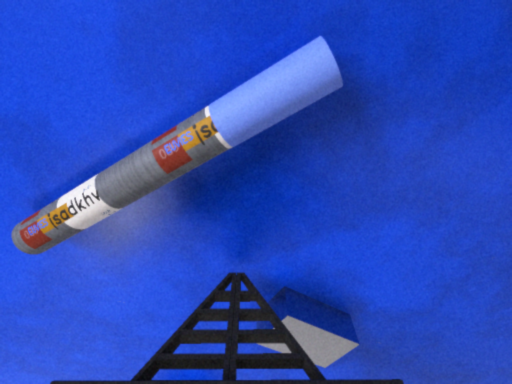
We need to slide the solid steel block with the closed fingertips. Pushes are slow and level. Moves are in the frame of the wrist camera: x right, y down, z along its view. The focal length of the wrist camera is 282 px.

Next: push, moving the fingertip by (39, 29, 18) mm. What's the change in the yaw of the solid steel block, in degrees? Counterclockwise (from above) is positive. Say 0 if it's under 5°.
-34

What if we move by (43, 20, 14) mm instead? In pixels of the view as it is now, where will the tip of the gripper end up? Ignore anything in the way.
(317, 305)

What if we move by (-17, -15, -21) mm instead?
(193, 254)
